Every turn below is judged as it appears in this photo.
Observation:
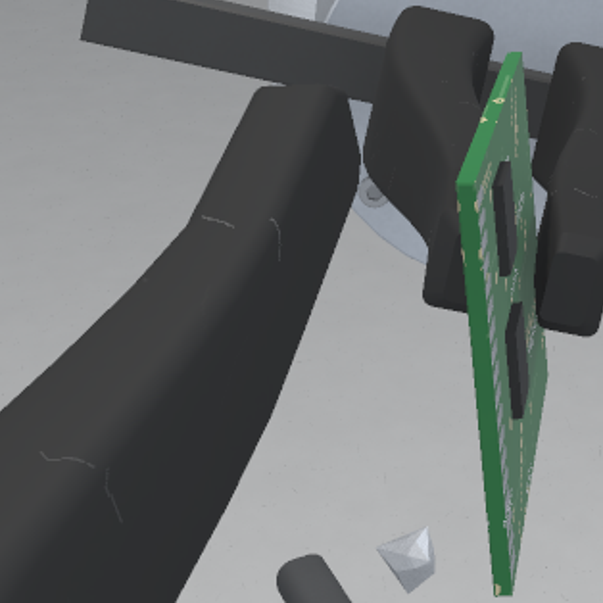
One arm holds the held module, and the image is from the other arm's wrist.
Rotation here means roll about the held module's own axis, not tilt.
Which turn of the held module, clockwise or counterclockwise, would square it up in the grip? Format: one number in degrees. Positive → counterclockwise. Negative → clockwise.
-18
